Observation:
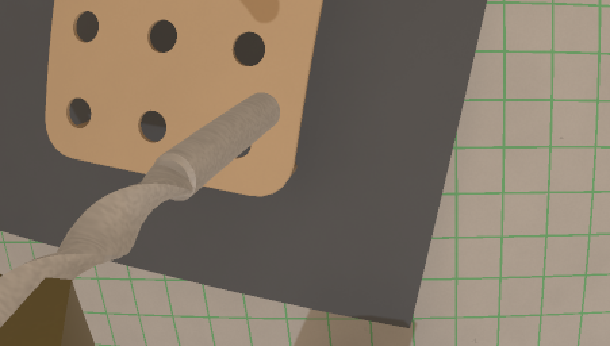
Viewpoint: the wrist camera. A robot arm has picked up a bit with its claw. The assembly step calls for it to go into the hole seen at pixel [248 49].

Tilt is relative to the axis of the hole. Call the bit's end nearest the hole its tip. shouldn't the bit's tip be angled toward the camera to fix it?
no
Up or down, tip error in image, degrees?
Up 4°
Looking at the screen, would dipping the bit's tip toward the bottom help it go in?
Yes
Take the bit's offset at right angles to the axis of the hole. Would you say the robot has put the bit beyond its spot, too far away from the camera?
No
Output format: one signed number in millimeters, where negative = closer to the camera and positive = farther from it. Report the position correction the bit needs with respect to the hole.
11.6
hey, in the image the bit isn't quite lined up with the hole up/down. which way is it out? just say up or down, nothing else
down
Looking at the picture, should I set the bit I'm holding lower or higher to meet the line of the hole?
higher
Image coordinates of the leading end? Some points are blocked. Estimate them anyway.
(263, 109)
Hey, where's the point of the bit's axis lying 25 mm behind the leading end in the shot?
(217, 144)
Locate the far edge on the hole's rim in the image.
(233, 54)
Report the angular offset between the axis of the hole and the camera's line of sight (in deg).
17 degrees
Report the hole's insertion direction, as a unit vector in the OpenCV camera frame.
[0.01, -0.33, 0.94]
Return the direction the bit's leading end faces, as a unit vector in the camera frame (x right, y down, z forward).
[0.14, -0.44, 0.89]
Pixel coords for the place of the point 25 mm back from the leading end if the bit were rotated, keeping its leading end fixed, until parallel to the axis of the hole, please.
(230, 129)
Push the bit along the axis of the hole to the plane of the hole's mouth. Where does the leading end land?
(299, 89)
